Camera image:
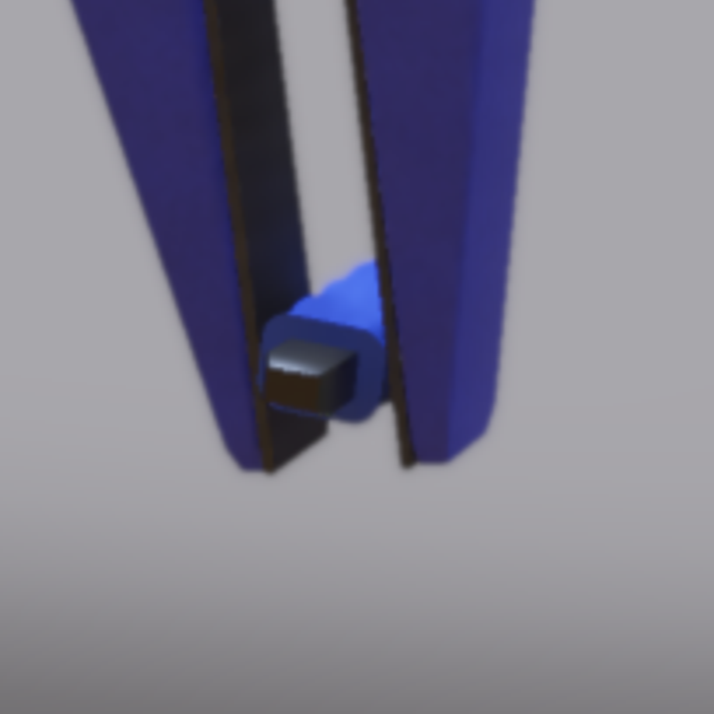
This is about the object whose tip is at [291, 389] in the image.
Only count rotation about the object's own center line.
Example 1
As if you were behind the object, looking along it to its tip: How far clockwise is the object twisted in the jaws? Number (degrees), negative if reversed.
-14
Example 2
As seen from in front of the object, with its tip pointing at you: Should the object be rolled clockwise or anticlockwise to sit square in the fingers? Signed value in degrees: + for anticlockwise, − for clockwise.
14
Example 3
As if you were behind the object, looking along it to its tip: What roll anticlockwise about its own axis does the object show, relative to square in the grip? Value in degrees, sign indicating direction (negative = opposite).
14
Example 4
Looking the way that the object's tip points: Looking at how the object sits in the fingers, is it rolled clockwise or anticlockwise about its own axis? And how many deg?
14° anticlockwise
